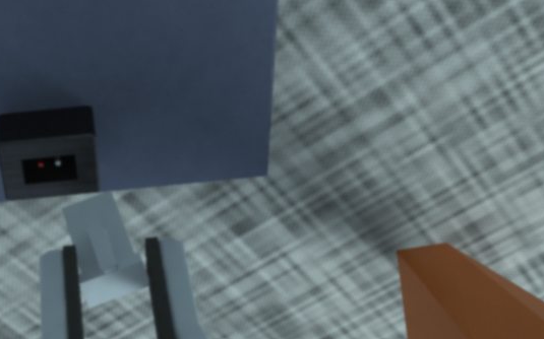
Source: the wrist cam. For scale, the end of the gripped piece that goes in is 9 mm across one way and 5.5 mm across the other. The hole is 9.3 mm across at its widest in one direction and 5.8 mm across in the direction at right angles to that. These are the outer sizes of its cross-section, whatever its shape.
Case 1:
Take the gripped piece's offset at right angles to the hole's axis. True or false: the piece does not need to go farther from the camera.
True

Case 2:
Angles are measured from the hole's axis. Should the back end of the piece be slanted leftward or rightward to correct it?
It should be slanted leftward.

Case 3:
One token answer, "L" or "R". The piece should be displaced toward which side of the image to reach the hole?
L

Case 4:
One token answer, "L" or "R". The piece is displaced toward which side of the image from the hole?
R

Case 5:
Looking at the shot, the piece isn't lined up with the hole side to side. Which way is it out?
Right

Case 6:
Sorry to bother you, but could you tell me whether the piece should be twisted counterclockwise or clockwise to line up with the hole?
Clockwise

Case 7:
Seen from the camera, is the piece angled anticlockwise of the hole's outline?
Yes

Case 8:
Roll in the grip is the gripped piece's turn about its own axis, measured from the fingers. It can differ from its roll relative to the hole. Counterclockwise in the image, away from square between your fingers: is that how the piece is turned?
Yes

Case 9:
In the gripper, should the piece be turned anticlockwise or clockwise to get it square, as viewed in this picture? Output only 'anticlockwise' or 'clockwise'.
clockwise

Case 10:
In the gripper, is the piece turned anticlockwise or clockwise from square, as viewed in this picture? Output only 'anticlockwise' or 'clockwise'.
anticlockwise

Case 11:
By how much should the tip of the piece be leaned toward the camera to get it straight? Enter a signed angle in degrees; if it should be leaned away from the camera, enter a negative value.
2°

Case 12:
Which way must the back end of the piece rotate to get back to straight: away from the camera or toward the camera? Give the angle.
Away from the camera, 2°
